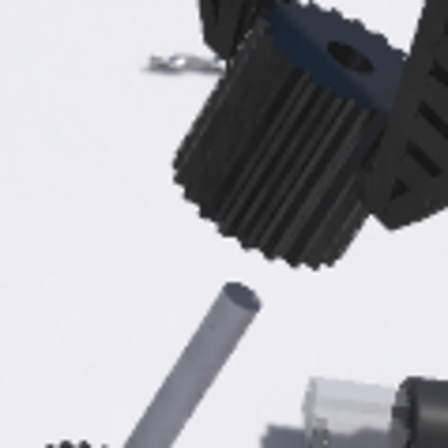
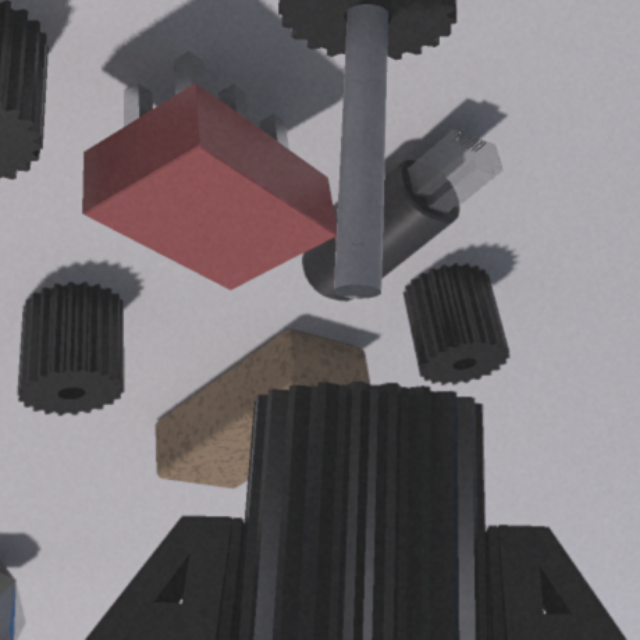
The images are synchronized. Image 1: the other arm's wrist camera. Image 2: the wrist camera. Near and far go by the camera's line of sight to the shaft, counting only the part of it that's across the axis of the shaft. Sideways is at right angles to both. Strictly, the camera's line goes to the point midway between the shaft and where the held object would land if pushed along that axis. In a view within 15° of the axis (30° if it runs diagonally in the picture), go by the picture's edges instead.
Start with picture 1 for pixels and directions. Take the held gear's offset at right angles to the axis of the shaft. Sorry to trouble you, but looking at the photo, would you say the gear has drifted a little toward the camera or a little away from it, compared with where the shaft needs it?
toward

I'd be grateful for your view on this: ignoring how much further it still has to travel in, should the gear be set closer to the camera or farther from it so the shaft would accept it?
farther

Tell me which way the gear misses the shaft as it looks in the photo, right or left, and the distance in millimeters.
Left, 4 millimeters

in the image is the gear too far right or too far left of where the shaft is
too far left
